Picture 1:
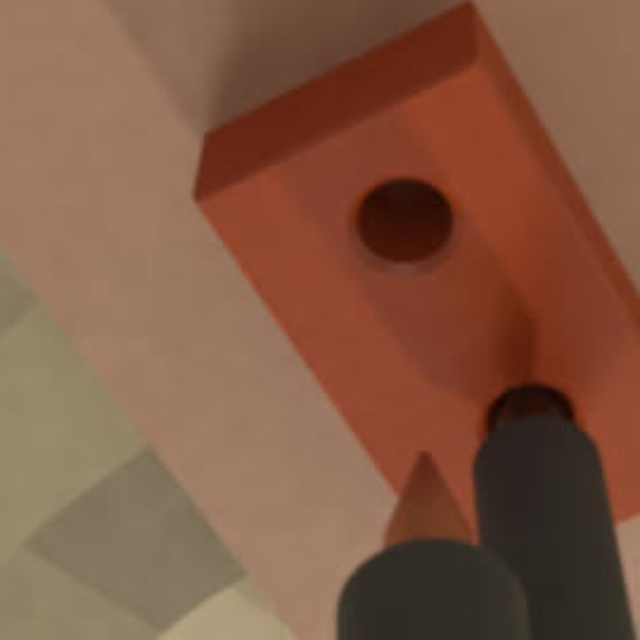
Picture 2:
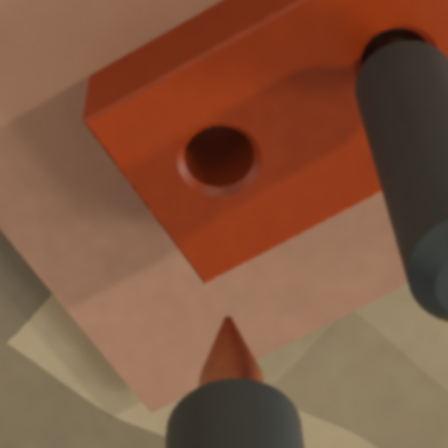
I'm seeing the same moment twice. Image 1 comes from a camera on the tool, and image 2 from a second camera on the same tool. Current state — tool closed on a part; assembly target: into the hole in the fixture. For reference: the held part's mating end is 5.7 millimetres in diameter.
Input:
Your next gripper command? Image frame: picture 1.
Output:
It's lined up and straight, so guide it straight in.
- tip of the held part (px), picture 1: (424, 456)
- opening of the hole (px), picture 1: (405, 226)
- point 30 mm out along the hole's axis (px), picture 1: (413, 449)
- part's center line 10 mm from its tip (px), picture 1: (428, 557)
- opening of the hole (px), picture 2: (219, 160)
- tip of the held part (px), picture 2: (228, 319)
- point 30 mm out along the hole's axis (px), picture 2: (228, 321)
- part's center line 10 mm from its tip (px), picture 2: (231, 392)
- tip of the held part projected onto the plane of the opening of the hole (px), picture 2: (219, 154)
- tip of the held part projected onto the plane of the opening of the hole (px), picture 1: (413, 225)
